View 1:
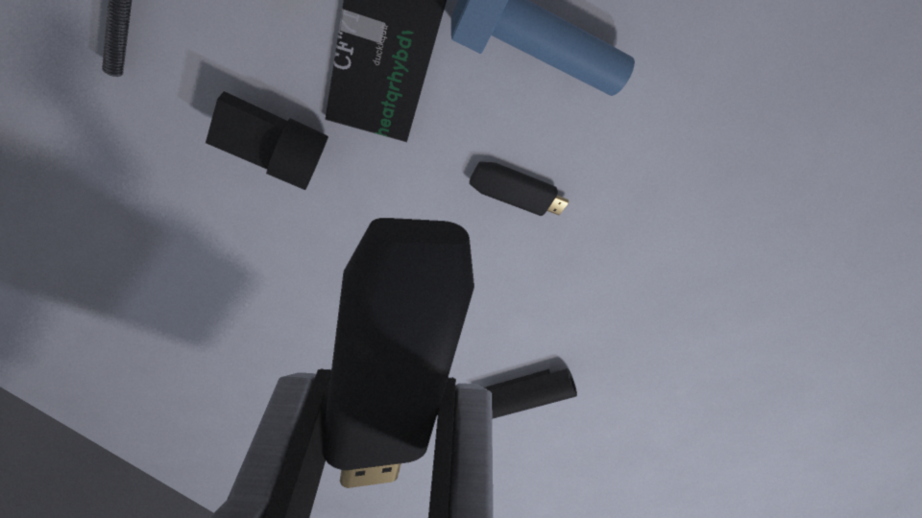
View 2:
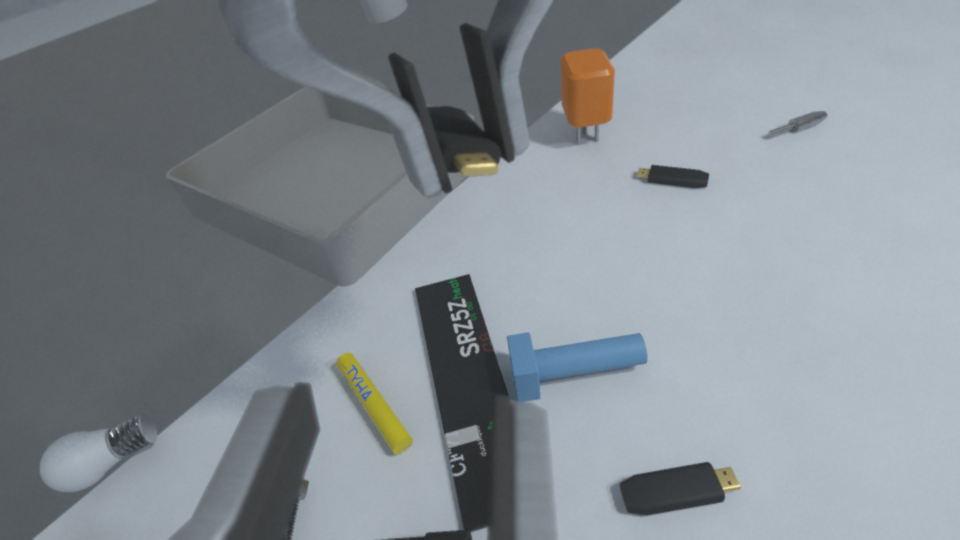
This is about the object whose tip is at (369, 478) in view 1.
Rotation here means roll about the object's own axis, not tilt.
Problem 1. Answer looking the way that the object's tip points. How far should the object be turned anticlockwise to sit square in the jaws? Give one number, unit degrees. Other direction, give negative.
-19

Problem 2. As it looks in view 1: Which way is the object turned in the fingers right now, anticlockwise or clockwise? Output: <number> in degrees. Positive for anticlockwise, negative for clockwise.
19

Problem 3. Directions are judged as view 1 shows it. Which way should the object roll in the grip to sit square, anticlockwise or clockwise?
Clockwise

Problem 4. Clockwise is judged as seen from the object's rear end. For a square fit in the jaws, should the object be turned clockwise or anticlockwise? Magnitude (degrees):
Clockwise, 19°
